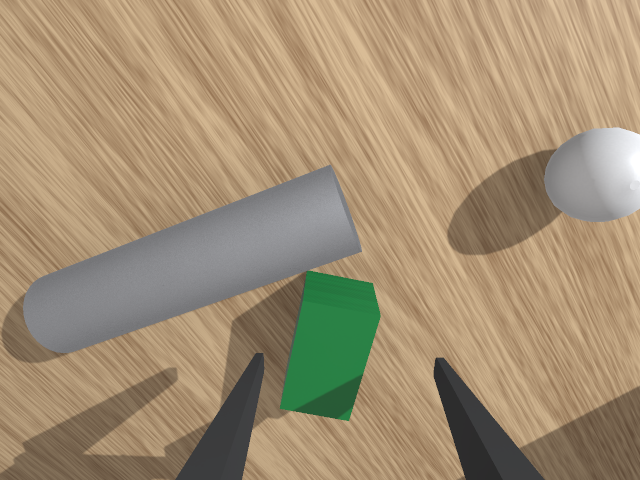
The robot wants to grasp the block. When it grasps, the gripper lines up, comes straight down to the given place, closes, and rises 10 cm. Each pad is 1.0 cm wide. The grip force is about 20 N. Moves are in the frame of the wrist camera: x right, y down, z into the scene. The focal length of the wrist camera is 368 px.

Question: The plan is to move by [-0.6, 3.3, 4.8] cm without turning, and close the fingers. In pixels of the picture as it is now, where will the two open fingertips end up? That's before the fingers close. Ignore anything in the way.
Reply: [266, 393] and [395, 396]

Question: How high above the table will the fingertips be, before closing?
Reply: 1.2 cm

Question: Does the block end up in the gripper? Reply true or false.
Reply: false

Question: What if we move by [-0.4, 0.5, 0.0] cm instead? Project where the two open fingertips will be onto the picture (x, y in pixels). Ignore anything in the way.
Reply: [255, 372] and [425, 377]

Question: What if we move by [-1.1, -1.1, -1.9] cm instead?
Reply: [224, 348] and [419, 353]
